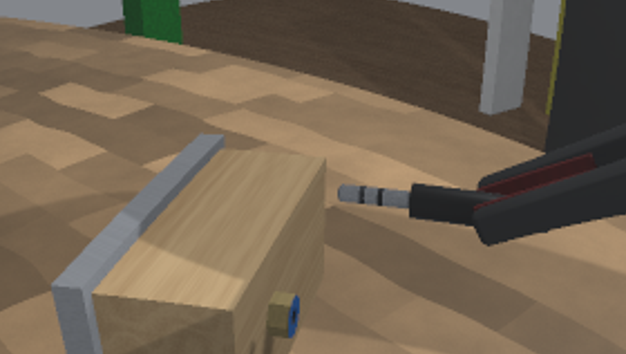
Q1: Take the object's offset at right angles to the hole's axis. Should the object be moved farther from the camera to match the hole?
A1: Yes
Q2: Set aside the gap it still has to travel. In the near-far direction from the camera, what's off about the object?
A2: It's too near the camera.
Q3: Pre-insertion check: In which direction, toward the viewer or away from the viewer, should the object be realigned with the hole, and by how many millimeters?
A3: Away from the viewer, 13 mm
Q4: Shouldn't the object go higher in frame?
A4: No
